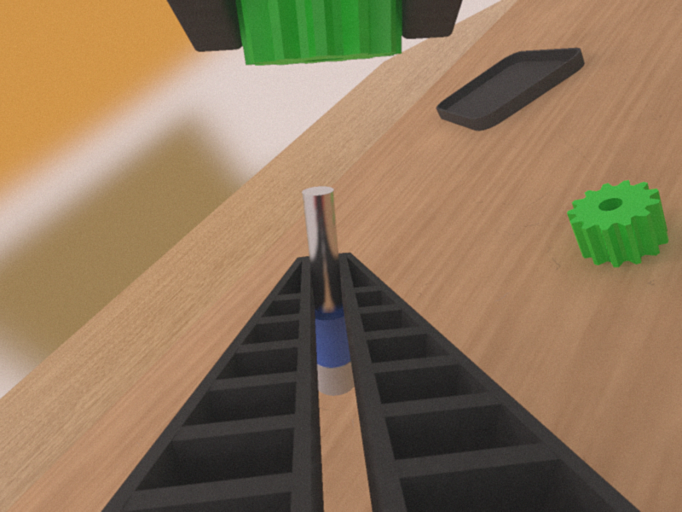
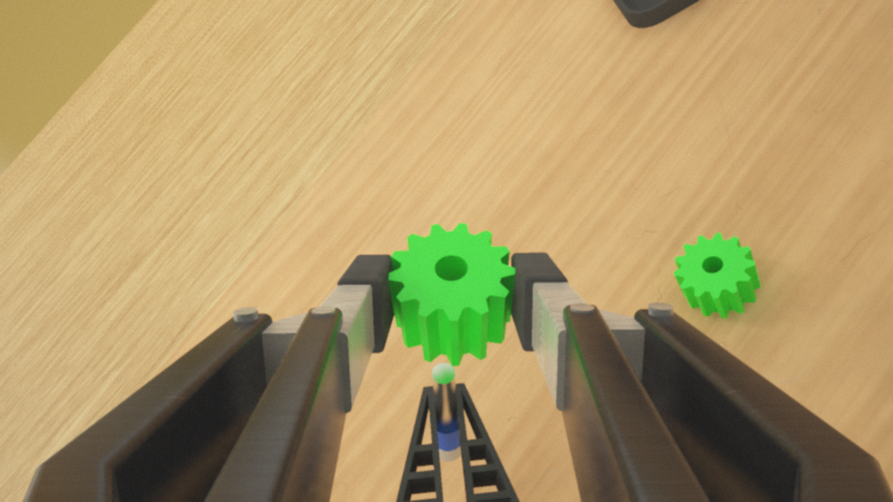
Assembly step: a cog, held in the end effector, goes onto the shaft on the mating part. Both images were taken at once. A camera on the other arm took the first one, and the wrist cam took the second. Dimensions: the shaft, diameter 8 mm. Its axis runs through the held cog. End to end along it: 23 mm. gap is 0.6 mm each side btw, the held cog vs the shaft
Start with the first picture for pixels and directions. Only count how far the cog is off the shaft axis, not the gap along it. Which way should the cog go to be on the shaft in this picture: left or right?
left
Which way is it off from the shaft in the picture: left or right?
Right
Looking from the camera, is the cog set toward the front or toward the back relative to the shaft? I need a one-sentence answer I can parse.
It is set toward the back.
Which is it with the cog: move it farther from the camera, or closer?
Move it closer to the camera, 3 mm.
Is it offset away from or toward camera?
Away
